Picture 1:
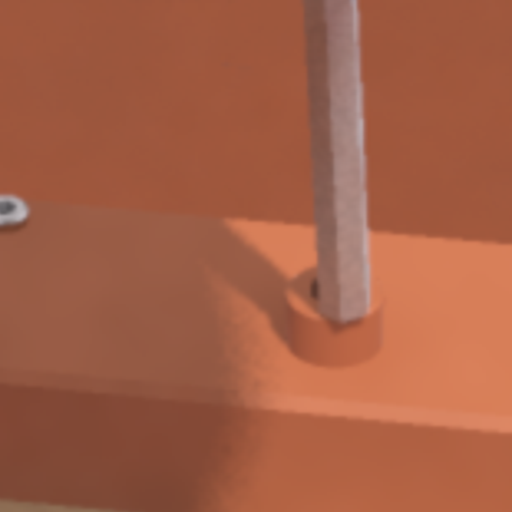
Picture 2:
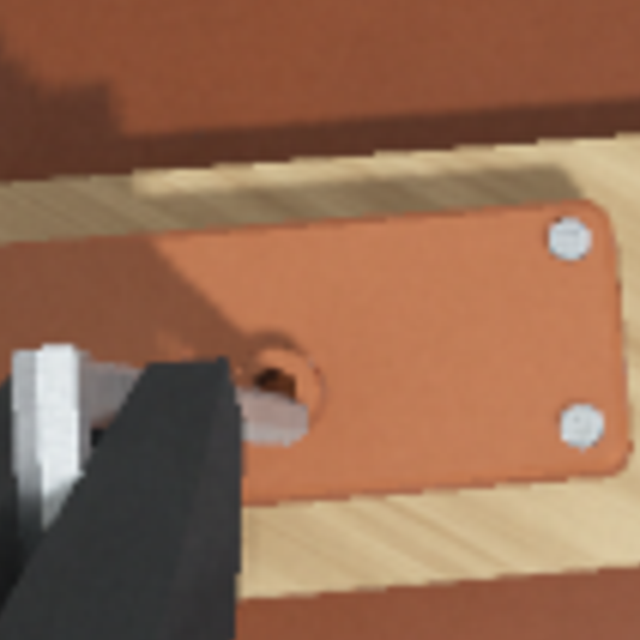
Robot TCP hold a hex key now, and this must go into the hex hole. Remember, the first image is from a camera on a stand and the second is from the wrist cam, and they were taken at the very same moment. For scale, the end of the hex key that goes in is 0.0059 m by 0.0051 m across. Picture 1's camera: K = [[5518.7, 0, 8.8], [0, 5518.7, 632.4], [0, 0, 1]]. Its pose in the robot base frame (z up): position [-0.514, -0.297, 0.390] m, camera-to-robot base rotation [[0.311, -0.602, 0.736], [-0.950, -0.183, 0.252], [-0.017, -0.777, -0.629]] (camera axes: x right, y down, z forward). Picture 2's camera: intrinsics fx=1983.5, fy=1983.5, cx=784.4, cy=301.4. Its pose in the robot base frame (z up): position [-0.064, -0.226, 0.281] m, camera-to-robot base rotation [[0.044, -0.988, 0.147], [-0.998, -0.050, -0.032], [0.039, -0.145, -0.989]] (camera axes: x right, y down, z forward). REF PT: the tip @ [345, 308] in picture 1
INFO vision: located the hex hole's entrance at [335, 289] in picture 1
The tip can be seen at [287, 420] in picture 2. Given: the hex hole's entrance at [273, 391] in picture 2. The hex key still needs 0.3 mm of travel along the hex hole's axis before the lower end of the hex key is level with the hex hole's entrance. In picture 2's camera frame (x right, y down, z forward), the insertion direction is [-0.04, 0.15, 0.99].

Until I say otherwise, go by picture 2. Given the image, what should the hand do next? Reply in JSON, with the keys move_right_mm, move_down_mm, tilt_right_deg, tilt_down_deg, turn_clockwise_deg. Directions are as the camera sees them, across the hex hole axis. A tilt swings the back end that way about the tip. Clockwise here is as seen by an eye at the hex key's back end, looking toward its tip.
{"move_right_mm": -1.9, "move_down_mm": -3.6, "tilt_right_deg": 3, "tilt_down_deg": -3, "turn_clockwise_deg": 0}
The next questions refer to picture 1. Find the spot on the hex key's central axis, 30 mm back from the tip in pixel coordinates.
[333, 79]
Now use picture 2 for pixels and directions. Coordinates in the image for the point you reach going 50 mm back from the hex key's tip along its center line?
[148, 401]
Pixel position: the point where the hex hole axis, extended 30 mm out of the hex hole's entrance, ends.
[211, 362]
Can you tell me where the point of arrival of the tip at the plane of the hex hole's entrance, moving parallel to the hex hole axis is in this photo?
[288, 421]
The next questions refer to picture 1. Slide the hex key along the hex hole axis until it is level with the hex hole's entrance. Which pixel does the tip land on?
[345, 310]
